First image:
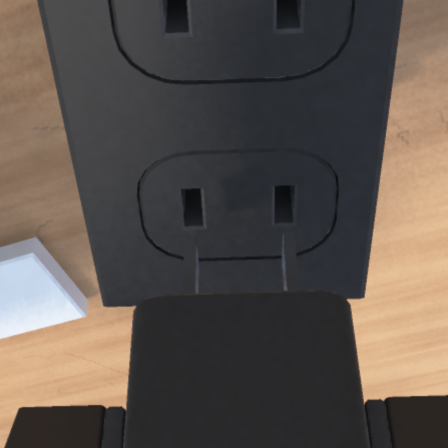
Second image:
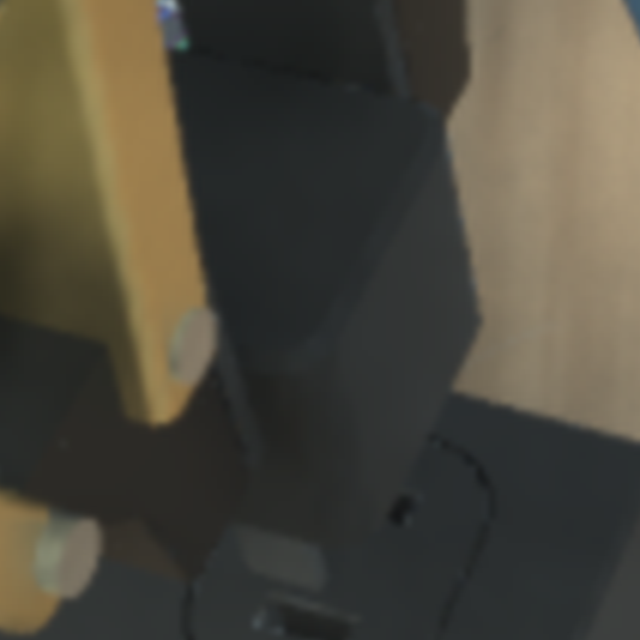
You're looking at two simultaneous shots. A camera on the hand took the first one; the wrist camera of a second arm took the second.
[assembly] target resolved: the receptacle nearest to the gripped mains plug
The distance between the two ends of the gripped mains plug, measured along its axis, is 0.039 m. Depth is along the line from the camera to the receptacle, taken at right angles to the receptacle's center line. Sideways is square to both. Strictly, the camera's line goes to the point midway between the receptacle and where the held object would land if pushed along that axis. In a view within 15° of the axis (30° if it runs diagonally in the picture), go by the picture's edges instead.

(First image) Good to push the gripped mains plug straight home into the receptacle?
Yes. It's lined up and straight, so push it straight in.
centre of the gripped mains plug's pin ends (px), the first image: x=239, y=247
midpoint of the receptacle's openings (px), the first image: x=238, y=208
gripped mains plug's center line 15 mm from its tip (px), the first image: x=242, y=341
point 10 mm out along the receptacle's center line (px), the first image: x=240, y=263
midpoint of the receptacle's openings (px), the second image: x=337, y=558
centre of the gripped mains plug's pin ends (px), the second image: x=322, y=511
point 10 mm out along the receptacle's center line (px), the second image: x=315, y=491
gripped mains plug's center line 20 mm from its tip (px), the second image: x=274, y=362
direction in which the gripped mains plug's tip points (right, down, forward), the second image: [-0.02, 0.53, 0.85]
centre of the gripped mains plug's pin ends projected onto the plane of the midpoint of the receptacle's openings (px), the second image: x=337, y=558
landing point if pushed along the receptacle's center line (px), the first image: x=238, y=208

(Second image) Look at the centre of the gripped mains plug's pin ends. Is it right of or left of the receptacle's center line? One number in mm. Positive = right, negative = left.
0.0
